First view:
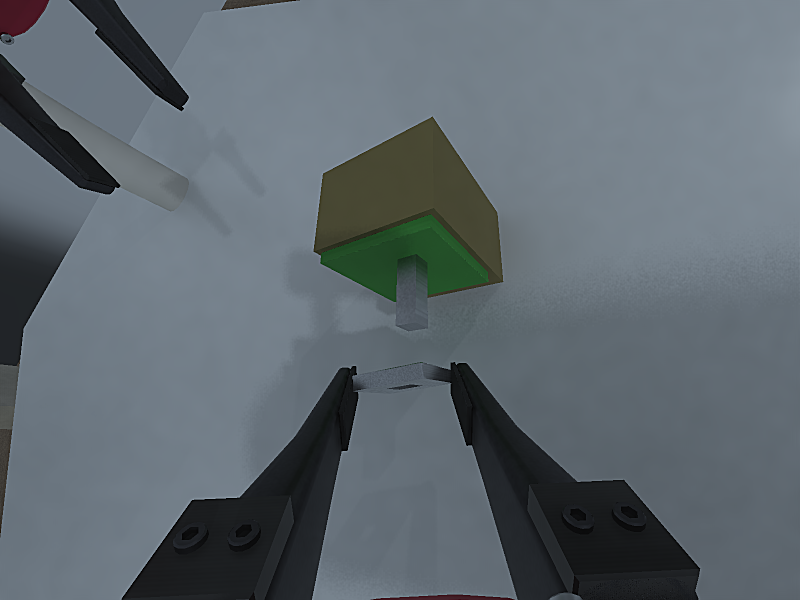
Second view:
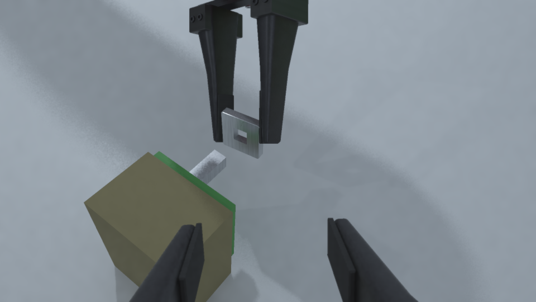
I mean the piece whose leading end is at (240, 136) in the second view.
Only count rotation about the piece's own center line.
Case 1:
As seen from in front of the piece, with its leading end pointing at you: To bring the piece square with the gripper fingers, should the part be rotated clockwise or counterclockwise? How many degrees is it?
27° counterclockwise
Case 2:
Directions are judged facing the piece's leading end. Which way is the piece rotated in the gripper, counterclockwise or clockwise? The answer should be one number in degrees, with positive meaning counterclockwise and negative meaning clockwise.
-27
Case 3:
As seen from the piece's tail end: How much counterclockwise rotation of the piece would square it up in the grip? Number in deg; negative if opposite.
-27
